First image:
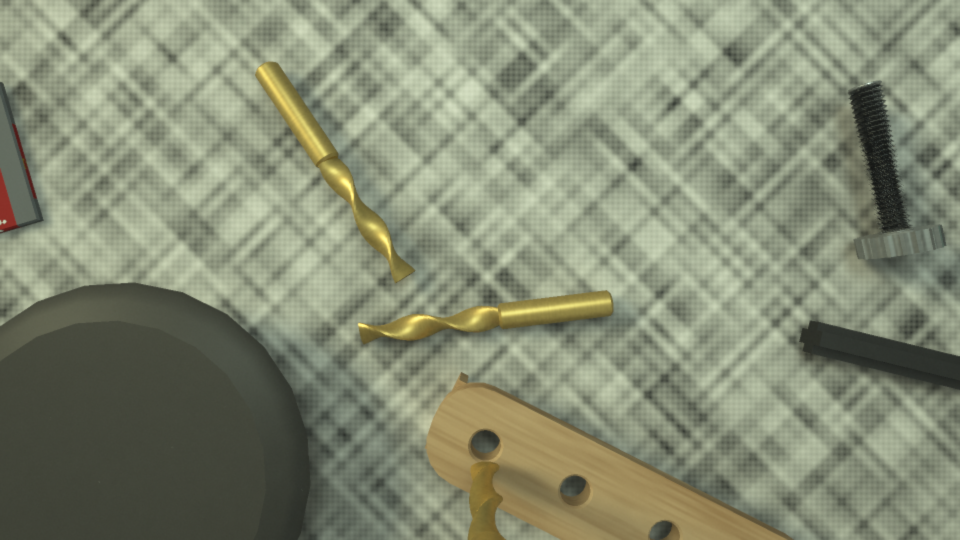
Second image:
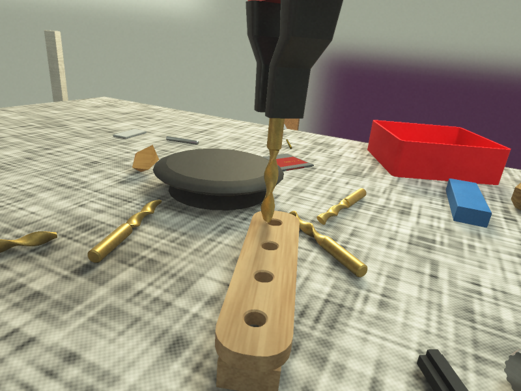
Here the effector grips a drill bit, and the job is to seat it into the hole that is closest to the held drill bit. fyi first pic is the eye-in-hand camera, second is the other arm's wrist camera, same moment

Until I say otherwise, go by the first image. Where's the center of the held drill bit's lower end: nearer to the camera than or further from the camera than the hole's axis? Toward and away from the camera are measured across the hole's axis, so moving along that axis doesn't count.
further
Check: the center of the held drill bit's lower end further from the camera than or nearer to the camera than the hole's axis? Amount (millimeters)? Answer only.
6.0 mm further
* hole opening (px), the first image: [485, 446]
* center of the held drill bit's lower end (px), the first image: [485, 467]
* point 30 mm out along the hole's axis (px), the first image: [486, 484]
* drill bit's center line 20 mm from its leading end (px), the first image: [485, 494]
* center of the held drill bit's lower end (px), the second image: [266, 219]
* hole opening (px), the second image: [274, 222]
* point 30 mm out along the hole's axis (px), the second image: [278, 180]
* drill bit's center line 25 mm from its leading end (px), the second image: [270, 184]
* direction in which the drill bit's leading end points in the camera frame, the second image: [-0.09, 0.92, 0.39]
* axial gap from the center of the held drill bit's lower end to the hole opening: 2.5 mm
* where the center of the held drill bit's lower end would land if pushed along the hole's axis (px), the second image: [266, 222]
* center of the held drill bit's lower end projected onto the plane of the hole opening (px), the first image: [485, 464]
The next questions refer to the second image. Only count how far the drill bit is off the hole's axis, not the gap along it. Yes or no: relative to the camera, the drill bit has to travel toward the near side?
No
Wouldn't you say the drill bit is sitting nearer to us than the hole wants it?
Yes
